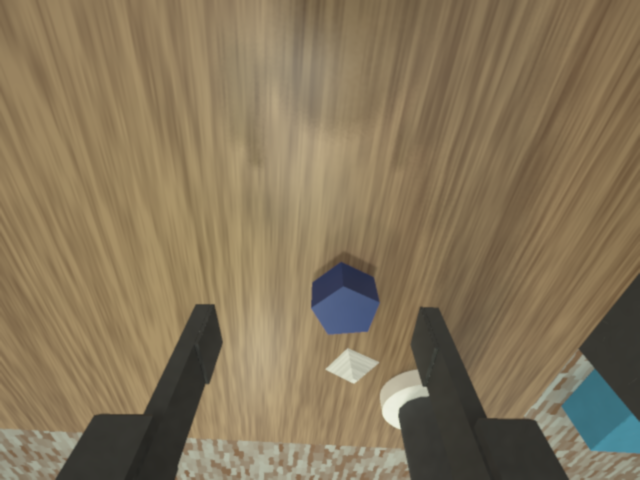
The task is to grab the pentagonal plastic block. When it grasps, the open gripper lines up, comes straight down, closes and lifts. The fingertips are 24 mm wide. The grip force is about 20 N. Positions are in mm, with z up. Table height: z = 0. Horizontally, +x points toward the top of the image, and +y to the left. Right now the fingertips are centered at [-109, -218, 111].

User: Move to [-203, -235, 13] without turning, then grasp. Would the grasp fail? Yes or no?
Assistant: No

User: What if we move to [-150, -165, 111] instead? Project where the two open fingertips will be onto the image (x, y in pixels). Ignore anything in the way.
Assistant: [126, 380] and [294, 382]

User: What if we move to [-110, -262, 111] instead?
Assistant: [321, 324] and [516, 326]
